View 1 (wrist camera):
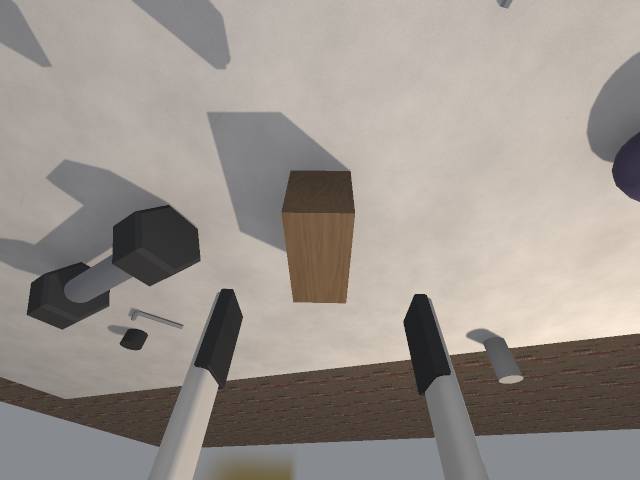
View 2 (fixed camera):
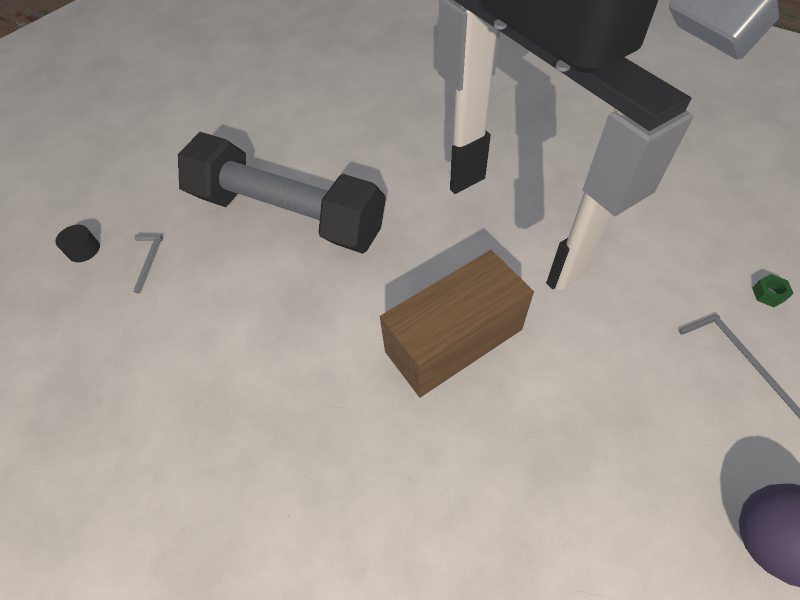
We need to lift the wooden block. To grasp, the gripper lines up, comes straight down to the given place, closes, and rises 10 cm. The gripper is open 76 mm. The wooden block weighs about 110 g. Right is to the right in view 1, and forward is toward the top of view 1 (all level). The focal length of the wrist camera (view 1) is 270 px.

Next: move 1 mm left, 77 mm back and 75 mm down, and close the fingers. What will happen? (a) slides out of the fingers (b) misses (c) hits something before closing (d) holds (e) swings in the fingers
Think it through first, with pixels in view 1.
Open fingertips: [277, 279] and [367, 282]
Their height above the table: 26 mm
Way in: clear.
The fingers overlap it by 22 mm from their tips.
Width at the pads: 41 mm
Once gripped, the pads press on it head-on.
Weight: about 110 g
Center of mass: [320, 241], 42 mm horizontally from the middle of where it's gripped
The pads can hold that.
Answer: d

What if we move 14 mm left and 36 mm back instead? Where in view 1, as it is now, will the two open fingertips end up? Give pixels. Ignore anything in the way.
[227, 340] and [367, 345]

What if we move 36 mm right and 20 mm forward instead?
[317, 276] and [510, 281]
